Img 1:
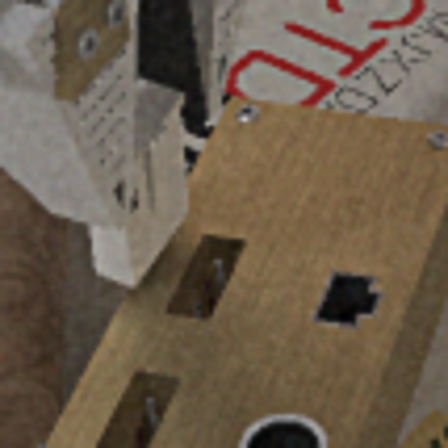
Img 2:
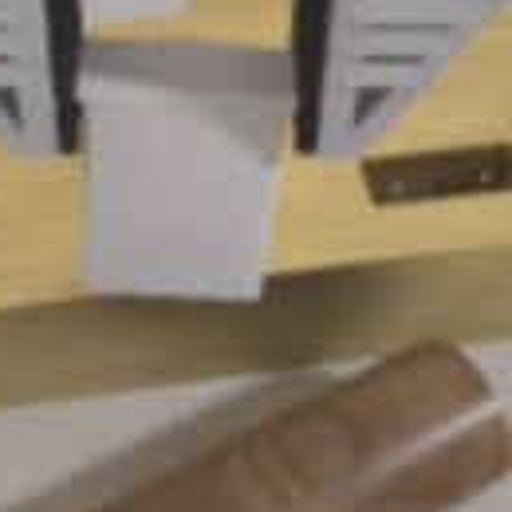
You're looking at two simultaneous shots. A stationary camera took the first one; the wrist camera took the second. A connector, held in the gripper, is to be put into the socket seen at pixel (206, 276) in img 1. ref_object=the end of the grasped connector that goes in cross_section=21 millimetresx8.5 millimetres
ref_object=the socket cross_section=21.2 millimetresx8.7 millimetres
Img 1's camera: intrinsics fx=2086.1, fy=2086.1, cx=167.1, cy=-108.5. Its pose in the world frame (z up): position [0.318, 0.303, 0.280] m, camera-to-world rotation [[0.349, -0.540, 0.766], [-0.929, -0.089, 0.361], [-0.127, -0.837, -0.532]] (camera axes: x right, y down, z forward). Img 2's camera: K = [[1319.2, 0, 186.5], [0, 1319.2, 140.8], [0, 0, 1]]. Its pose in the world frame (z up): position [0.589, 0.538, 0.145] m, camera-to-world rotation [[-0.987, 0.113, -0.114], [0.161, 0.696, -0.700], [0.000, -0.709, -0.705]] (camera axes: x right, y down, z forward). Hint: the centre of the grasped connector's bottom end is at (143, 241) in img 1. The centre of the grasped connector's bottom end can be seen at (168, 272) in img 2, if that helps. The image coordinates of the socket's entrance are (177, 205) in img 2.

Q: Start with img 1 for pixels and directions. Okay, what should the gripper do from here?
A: Swing the connector's upper end 3° left and 7° away from the camera, pivoting on its leading end. Roll it 9° counterclockwise, as seen from its upper end. Move the connector 10.3 mm right and 8.7 mm towards the camera. Then slide it straight in.
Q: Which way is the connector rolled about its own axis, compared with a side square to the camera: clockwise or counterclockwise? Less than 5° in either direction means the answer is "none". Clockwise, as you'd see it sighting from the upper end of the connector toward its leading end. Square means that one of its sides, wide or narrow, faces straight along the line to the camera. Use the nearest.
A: Clockwise
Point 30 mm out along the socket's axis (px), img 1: (186, 148)
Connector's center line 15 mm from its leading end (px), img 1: (136, 185)
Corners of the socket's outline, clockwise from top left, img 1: (203, 233), (248, 240), (209, 321), (163, 313)
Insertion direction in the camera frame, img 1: [0.13, 0.84, 0.53]
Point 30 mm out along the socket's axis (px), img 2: (175, 24)
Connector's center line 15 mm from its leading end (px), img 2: (177, 175)
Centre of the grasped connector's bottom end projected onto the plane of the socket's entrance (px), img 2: (168, 288)
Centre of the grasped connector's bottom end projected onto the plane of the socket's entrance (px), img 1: (145, 253)
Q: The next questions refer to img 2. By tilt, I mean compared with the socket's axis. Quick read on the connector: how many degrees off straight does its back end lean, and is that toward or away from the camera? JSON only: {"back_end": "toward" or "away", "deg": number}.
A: {"back_end": "away", "deg": 6}
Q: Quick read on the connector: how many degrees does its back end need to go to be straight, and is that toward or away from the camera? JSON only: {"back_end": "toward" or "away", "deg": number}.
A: {"back_end": "toward", "deg": 6}
